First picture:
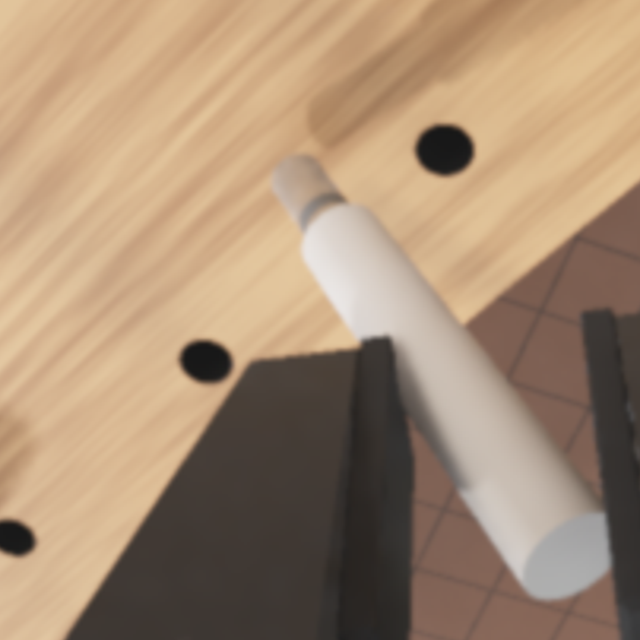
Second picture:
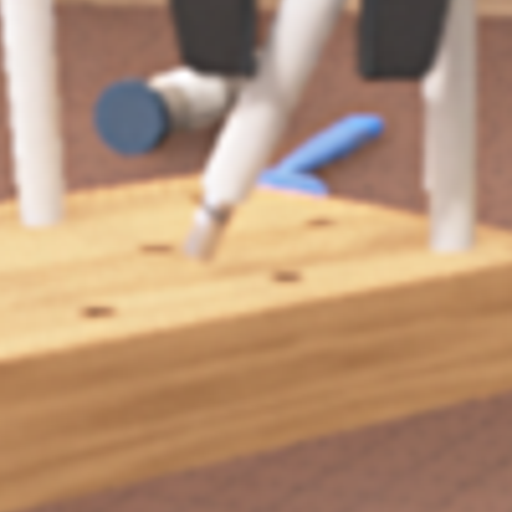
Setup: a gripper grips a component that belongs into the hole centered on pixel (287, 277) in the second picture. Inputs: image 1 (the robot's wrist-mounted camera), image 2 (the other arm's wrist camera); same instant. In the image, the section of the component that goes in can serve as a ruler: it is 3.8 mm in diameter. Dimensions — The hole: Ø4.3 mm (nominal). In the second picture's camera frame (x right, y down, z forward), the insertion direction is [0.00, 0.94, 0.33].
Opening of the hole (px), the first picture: [444, 150]
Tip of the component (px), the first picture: [295, 174]
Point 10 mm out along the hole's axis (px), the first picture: [440, 221]
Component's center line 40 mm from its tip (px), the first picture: [568, 550]
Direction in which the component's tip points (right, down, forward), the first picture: [-0.47, -0.58, 0.67]
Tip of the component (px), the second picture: [197, 254]
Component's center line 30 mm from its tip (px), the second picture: [302, 26]
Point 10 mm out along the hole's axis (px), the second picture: [283, 193]
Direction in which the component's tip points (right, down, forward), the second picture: [-0.46, 0.80, 0.39]
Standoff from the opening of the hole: 3 mm
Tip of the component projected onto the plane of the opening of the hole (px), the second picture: [198, 278]
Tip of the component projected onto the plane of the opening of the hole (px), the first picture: [299, 155]
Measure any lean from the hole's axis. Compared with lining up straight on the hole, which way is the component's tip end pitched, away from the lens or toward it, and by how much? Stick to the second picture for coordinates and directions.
Away from the lens, 10.2°
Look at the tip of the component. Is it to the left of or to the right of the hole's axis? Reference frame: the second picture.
Left
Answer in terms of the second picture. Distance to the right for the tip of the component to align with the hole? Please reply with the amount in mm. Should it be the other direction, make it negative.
+11
